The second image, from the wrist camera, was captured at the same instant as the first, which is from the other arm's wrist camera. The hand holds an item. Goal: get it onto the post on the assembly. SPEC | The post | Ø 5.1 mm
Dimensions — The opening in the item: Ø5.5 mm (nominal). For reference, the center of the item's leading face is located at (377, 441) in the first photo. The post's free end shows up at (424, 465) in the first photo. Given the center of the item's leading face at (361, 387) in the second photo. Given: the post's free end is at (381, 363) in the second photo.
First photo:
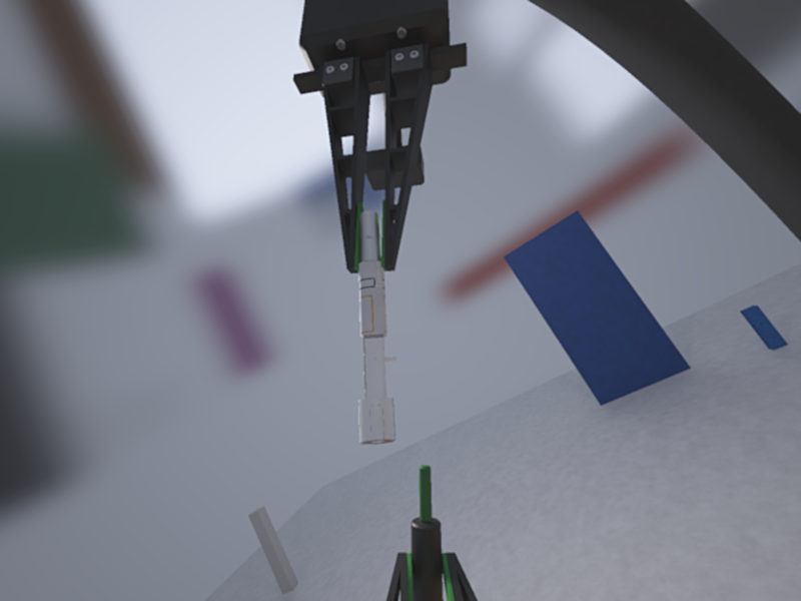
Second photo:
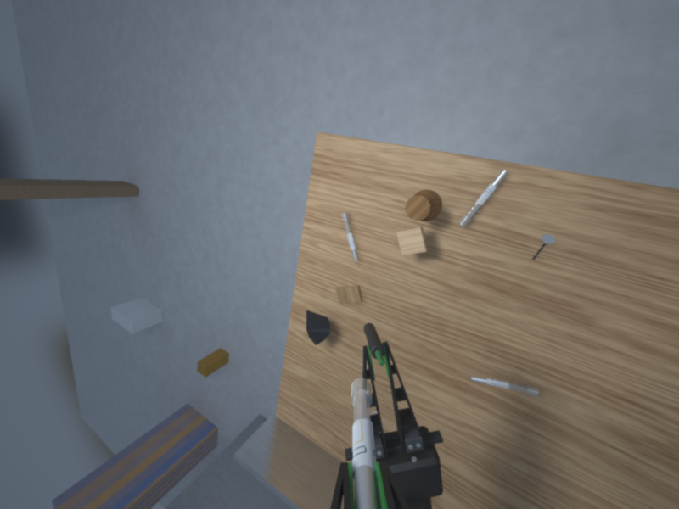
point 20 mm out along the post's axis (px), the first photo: (423, 415)
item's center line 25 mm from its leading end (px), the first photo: (375, 378)
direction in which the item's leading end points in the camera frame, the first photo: [0.06, 0.96, -0.29]
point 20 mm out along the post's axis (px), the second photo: (386, 375)
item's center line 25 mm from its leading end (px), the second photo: (361, 407)
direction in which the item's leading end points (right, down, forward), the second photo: [0.06, -0.04, 1.00]
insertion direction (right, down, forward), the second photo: [0.00, -0.04, 1.00]
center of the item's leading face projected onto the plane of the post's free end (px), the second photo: (360, 380)
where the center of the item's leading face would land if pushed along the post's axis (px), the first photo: (377, 470)

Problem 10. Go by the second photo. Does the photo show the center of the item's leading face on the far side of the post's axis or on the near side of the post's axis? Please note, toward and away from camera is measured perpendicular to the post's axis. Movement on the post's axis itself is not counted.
far side

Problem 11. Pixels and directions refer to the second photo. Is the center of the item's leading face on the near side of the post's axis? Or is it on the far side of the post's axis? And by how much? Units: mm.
9.0 mm to the far side

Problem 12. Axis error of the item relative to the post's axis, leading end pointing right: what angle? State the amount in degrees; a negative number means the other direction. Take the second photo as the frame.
3

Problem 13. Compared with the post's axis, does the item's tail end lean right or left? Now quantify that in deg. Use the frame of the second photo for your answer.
3° left

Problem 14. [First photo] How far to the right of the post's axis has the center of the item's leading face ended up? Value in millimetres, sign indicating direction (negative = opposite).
-19.4
